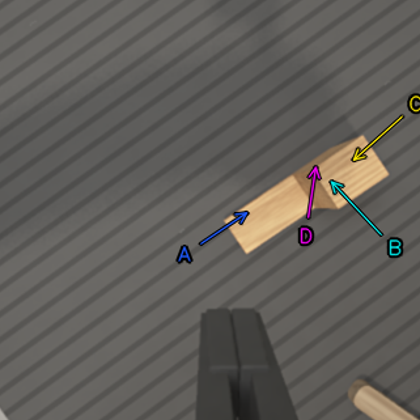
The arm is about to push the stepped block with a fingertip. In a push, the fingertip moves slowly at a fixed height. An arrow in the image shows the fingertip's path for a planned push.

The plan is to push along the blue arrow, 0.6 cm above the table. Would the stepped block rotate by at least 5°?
No
